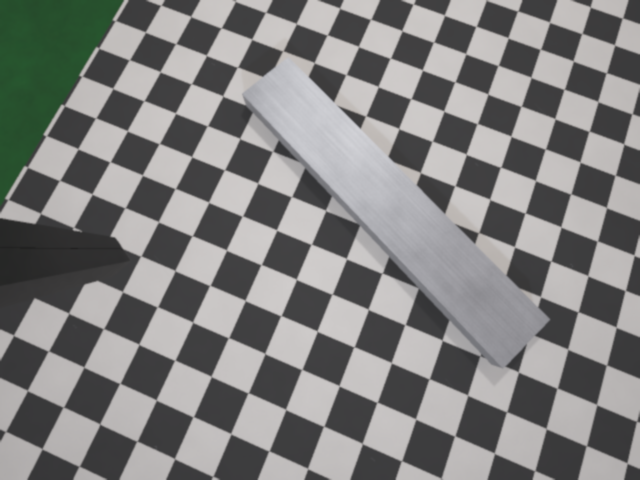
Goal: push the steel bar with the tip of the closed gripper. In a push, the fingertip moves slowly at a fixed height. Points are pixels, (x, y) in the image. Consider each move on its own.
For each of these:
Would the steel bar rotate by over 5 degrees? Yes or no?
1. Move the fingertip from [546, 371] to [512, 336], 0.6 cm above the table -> No
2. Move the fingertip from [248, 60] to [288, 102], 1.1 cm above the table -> No
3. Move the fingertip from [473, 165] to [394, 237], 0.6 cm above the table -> Yes
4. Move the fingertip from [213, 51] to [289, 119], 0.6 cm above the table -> No
